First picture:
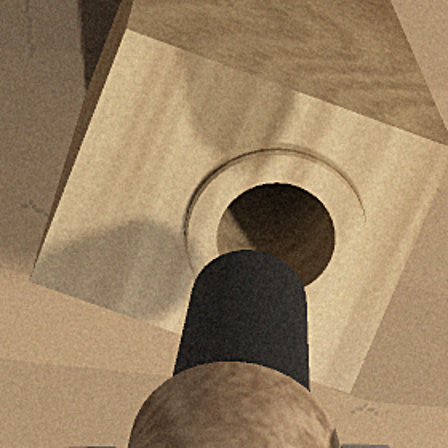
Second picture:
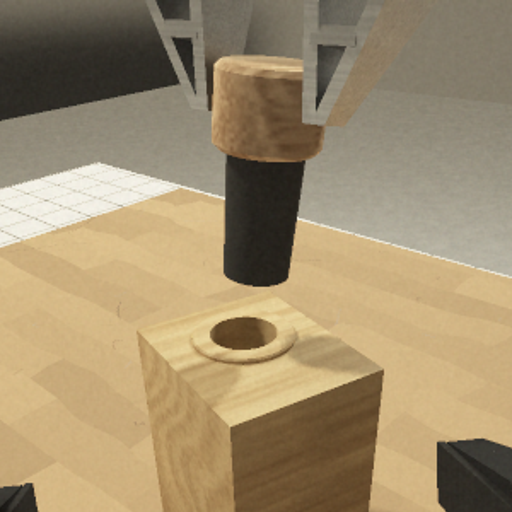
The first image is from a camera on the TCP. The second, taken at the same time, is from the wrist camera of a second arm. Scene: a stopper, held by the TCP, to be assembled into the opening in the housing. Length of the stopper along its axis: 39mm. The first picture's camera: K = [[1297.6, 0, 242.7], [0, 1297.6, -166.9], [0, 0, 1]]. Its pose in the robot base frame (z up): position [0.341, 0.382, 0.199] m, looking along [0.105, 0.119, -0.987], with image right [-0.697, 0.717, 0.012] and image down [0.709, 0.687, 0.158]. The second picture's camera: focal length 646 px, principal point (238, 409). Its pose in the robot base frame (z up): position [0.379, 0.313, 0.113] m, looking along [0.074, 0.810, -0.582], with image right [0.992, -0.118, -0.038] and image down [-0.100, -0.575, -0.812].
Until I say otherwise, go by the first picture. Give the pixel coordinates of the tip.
(248, 301)
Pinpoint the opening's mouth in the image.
(276, 238)
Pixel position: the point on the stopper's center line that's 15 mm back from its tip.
(241, 383)
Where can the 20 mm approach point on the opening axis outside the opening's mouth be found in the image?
(282, 320)
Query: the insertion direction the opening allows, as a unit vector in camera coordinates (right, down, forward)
[-0.01, -0.16, 0.99]
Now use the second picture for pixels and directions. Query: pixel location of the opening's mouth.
(243, 332)
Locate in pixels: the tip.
(256, 273)
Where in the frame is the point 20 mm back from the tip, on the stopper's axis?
(264, 175)
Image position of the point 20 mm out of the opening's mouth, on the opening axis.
(240, 248)
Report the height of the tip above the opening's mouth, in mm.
15
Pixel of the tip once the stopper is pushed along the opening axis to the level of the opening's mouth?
(257, 337)
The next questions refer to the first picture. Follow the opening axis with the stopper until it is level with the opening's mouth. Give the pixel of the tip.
(246, 241)
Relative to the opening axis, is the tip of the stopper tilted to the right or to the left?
Right
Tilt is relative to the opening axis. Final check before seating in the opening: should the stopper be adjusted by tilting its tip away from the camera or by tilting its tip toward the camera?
It should be adjusted by tilting its tip 4° away from the camera.
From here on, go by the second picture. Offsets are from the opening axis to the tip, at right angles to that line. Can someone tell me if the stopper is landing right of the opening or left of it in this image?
It's landing right of it.
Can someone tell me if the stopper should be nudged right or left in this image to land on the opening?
It should be nudged left.
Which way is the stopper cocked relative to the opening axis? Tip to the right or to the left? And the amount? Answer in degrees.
6 deg left
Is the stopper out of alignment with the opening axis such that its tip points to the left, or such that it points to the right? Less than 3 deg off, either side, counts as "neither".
Left
